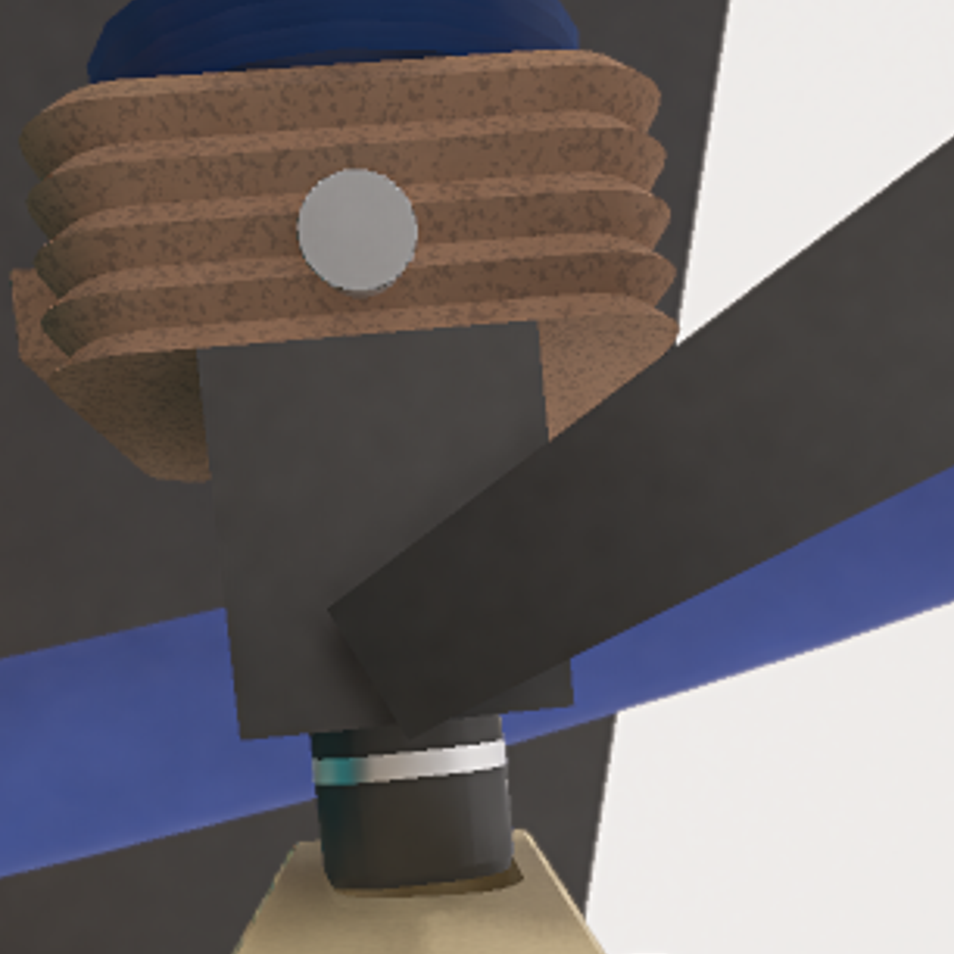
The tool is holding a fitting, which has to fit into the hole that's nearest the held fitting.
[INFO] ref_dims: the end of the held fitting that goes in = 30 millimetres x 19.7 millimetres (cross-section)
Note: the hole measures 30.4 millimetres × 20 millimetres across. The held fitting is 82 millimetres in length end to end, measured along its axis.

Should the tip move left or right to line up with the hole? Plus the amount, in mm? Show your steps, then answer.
Tip at [418, 862], hole at [427, 866]
Gap along the axis ≈ 1.0 mm
Pushed straight in, it lands at [419, 871]
Its miss has a component of 8.3 px left
Scale that way ≈ 9.0 px/mm
Offset = 8.3 / 9.0 = 0.9 mm
=> 0.9 mm right

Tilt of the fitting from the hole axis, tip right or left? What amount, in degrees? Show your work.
Tip at [418, 862]
50 mm back along its center line: [371, 404]
If it were straight, that would be at [394, 399]
The difference has a component of 24.3 px left
At about 9.34 px/mm, that's 24.3 / 9.34 = 2.6 mm
Its rear end leans asin(2.6 / 50) = 3° that way, so its tip points right
=> 3° right

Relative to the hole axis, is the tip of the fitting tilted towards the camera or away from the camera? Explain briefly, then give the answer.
If it were straight, the fitting would be seen about 79° from end-on
It's seen about 81° from end-on
Its rear end leans 81 - 79 = 2° away from the camera, so its tip points towards the camera
=> Towards

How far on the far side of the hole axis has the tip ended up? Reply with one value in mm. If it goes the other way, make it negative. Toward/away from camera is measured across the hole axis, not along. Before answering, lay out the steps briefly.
Tip at [418, 862], hole at [427, 866]
Gap along the axis ≈ 1.0 mm
Pushed straight in, it lands at [419, 871]
Its miss has a component of 4.0 px towards the camera
Scale that way ≈ 1.75 px/mm
Offset = 4.0 / 1.75 = 2.3 mm
=> -2.3

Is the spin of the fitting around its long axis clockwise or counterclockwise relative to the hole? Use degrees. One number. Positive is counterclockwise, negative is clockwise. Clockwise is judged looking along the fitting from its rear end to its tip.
1

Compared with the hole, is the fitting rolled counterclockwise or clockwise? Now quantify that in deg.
1° counterclockwise

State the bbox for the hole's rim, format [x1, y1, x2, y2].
[333, 841, 523, 898]

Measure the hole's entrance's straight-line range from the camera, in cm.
13.0 cm

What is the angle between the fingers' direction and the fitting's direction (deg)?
64

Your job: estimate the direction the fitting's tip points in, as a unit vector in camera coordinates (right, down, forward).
[0.10, 0.99, 0.05]
